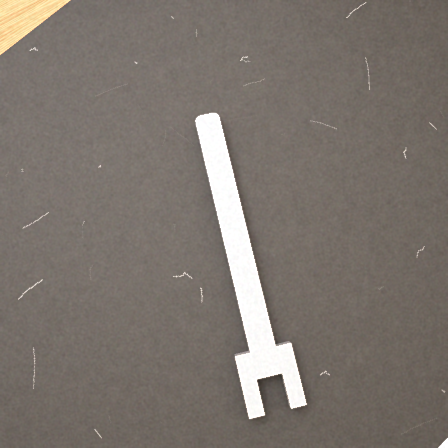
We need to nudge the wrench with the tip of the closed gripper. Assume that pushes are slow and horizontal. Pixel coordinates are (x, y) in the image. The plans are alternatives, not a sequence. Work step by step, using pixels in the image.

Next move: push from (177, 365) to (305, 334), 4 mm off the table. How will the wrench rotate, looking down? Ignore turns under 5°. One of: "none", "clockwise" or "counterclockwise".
Center of mass: (243, 269)
Looking along the push, its line passes 44 mm right of the center of mass.
Pushing on the right turns it counterclockwise.
Answer: counterclockwise

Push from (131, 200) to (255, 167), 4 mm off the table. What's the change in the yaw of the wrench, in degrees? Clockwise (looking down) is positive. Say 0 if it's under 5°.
Center of mass: (243, 269)
Looking along the push, its line passes 56 mm left of the center of mass.
Pushing on the left turns it clockwise.
Answer: 20

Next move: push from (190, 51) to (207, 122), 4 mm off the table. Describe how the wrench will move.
Center of mass: (243, 269)
The line of the push goes through the center of mass.
That leaves almost no lever to turn it.
Answer: It slides along with almost no turn.

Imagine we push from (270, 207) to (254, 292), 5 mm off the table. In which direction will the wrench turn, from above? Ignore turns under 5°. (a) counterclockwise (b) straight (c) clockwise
Center of mass: (243, 269)
Looking along the push, its line passes 9 mm left of the center of mass.
The fingertip meets that side 65° from head-on, so it slides along it, and the force ends up near the center of mass.
Answer: b
